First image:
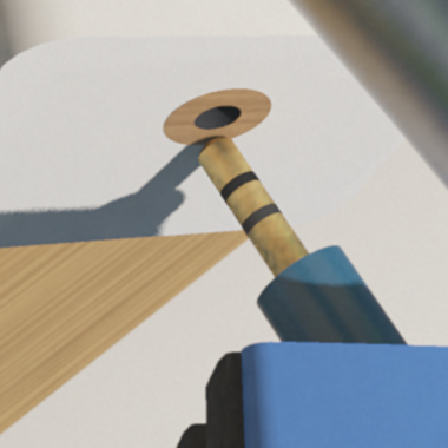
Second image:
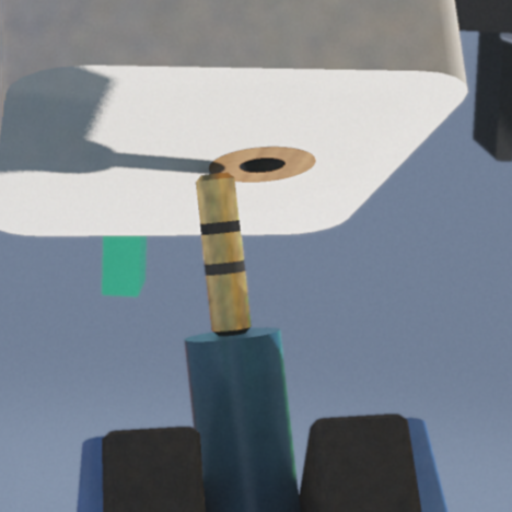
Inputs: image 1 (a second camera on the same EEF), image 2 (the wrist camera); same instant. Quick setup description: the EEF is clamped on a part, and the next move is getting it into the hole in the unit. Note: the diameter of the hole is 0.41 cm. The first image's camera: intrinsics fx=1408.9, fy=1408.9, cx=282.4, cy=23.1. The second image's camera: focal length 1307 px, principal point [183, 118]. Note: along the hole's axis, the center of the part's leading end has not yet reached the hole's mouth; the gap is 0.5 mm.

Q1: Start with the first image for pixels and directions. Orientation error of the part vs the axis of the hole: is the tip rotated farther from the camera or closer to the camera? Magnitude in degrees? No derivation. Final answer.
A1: 2 degrees closer
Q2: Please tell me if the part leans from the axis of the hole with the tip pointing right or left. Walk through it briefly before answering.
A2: Tip at [212, 146]
10 mm back along its center line: [273, 238]
If it were straight, that would be at [239, 251]
The difference has a component of 36.1 px right
At about 11.98 px/mm, that's 36.1 / 11.98 = 3.0 mm
Its back end leans asin(3.0 / 10) = 17° that way, so its tip points left
Final answer: Left
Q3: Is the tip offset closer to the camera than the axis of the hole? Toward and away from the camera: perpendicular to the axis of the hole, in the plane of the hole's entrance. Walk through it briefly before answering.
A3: The first image: tip at [212, 146], hole at [217, 117]
The second image: tip at [214, 173], hole at [262, 164]
Let g be the gap along the axis, d the offset away from the first image's camera, and s the offset to the right in the first image
s ≈ -1.1 mm
In the first image it looks 2.3 mm out along the axis: 0.89 g + 0.45 d = 2.3
In the second image it looks -4.2 mm across the axis (right is positive): -0.98 d + 0.22 s = -4.2
Solving: g = 0.5 mm, d = 4.0 mm
Final answer: No
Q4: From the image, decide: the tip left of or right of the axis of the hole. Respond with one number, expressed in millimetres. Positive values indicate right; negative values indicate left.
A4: -1.1
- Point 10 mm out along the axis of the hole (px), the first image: [246, 224]
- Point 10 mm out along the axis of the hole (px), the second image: [271, 276]
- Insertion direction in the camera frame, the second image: [-0.06, -0.93, 0.36]
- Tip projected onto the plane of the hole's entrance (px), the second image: [214, 168]
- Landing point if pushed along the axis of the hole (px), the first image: [210, 140]
